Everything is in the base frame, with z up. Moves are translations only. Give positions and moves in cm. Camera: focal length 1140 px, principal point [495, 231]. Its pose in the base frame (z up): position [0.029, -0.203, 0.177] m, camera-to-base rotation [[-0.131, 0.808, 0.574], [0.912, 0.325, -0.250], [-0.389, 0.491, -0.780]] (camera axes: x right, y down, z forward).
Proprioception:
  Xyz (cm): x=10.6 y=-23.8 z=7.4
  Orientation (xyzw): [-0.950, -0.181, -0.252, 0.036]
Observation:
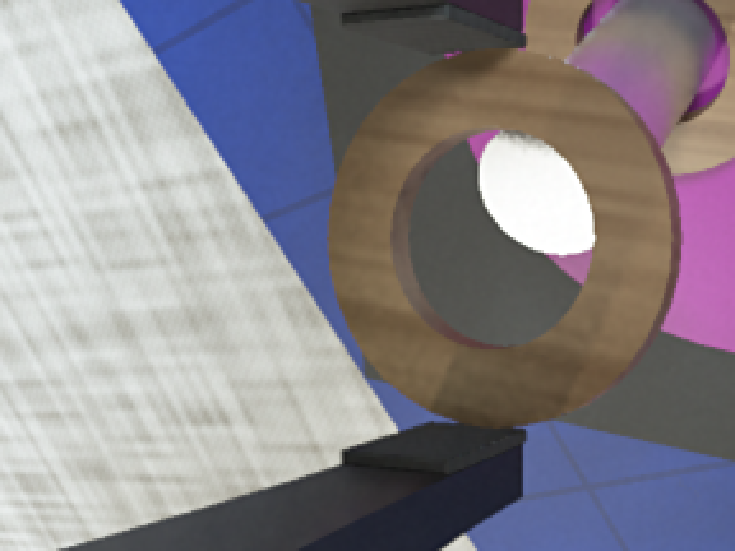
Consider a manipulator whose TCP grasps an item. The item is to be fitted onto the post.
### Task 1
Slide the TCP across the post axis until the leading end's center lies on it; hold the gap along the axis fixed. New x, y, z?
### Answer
x=10.7 y=-23.8 z=7.4
